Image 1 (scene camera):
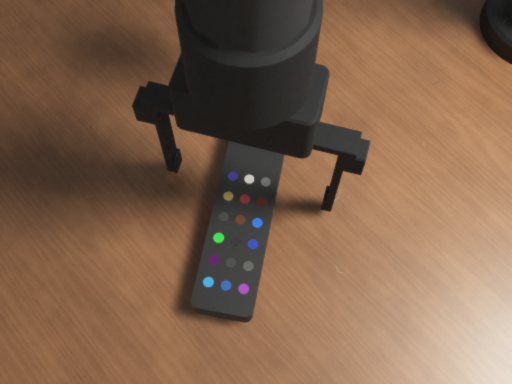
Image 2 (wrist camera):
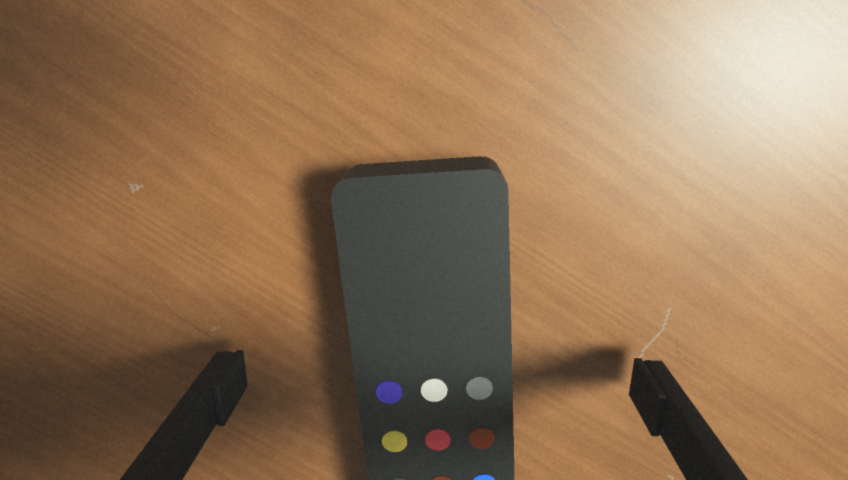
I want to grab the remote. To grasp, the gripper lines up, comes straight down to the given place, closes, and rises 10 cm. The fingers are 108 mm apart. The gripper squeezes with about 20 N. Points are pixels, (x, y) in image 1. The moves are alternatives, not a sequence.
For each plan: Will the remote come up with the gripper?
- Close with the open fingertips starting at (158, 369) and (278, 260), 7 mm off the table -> No
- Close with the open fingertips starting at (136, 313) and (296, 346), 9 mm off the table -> No
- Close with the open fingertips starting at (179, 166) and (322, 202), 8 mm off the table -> Yes
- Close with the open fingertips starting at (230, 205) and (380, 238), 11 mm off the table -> No
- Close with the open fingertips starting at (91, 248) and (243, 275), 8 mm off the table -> No
